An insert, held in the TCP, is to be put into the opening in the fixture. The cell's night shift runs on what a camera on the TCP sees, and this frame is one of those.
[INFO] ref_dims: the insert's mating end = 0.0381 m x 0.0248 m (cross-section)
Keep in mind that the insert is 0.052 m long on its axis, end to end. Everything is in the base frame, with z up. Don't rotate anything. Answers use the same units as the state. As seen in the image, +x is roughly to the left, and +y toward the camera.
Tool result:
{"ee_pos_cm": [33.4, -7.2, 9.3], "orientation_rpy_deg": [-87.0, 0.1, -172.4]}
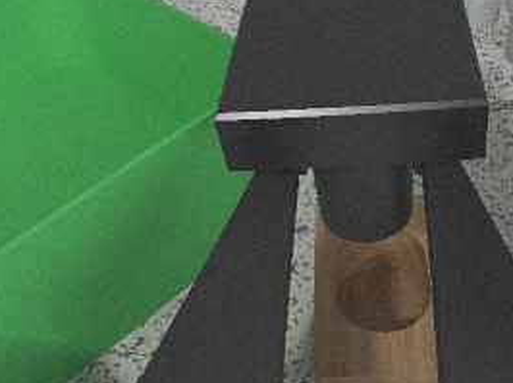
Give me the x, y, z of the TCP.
[33.4, -7.2, 9.3]
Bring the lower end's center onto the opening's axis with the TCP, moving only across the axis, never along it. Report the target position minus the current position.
[-0.5, -0.3, 0.0]
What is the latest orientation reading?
[-87.0, 0.1, -172.4]
